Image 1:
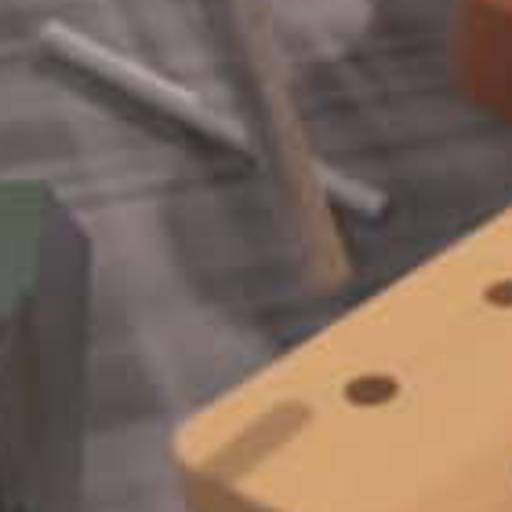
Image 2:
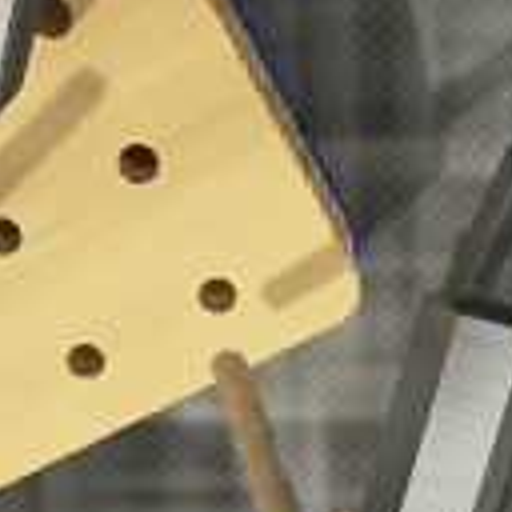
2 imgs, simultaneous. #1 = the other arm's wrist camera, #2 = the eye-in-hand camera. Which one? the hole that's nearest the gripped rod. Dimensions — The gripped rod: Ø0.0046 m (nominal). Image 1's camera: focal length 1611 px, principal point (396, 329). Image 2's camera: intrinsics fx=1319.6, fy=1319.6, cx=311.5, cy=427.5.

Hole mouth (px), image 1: (371, 390)
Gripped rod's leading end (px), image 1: (325, 275)
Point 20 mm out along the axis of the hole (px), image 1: (346, 197)
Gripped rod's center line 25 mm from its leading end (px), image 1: (235, 27)
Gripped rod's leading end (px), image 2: (228, 365)
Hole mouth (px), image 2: (217, 295)
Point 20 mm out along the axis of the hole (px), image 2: (214, 362)
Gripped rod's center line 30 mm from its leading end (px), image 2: (274, 497)
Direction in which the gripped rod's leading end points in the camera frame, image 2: [-0.22, -0.52, 0.83]
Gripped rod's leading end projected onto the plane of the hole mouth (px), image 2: (229, 332)
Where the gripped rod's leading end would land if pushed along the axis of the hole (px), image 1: (338, 365)
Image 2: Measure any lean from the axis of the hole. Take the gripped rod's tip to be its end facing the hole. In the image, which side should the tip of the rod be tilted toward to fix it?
Right
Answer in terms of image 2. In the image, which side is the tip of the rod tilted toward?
Left
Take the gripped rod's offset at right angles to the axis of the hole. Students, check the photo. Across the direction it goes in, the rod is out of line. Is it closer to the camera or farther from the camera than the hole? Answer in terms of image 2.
Farther
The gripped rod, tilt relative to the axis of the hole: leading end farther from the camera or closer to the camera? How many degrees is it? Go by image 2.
Closer, 2 degrees
